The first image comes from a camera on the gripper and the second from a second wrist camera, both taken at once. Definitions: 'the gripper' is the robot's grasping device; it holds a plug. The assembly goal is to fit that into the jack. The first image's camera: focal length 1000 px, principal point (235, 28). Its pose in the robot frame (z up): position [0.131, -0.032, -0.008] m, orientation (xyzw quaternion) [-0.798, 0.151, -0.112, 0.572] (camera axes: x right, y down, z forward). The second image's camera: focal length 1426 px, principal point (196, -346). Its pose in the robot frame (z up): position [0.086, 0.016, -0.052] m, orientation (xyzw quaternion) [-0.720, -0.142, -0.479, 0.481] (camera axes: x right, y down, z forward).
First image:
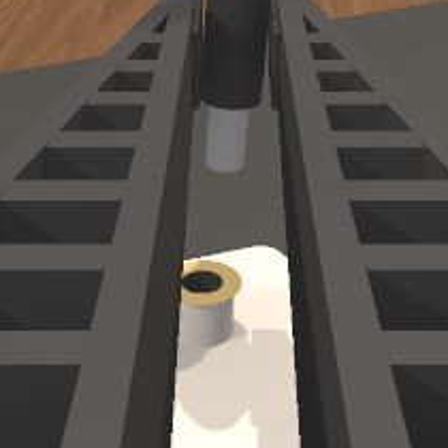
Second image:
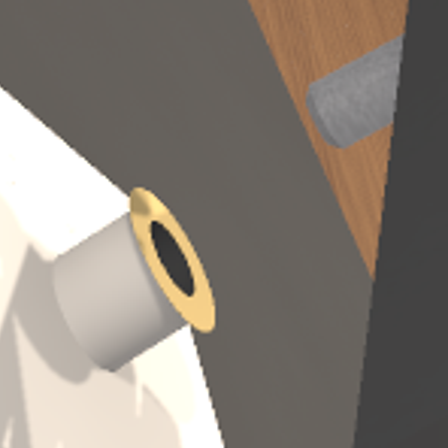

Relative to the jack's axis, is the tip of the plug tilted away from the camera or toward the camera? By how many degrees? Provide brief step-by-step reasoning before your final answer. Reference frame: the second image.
If it were straight, the plug would be seen about 80° from end-on
It's seen about 82° from end-on
Its rear end leans 82 - 80 = 2° away from the camera, so its tip points toward the camera
Answer: 2° toward
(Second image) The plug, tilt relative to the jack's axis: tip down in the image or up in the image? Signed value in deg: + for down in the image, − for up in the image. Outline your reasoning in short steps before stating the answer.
Tip at (317, 121)
10 mm back along its center line: (427, 61)
If it were straight, that would be at (422, 54)
The difference has a component of 8.9 px down in the image
At about 13.3 px/mm, that's 8.9 / 13.3 = 0.7 mm
Its rear end leans asin(0.7 / 10) = 4° that way, so its tip points up in the image
Answer: -4
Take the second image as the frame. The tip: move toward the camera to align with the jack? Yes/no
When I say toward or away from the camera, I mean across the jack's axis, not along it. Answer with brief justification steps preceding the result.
The second image: tip at (317, 121), jack at (172, 258)
The first image: tip at (224, 167), jack at (202, 282)
Let g be the gap along the axis, d the offset away from the second image's camera, and s the offset downward in the second image
s ≈ -2.7 mm
In the second image it looks 15.0 mm out along the axis: 0.95 g + 0.3 d = 15.0
In the first image it looks 3.2 mm across the axis (right is positive): 0.54 d + 0.84 s = 3.2
Solving: g = 12.6 mm, d = 10.1 mm
Answer: yes
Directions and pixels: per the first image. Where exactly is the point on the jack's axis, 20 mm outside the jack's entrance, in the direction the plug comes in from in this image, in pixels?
(201, 151)
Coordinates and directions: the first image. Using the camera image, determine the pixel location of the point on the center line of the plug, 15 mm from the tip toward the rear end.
(232, 71)
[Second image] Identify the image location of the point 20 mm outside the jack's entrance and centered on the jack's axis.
(402, 112)
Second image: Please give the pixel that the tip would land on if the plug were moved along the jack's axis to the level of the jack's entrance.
(187, 204)
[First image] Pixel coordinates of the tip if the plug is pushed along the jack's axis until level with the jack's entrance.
(223, 243)
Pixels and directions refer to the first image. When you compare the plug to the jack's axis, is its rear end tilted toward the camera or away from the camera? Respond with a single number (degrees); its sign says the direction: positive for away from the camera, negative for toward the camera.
0
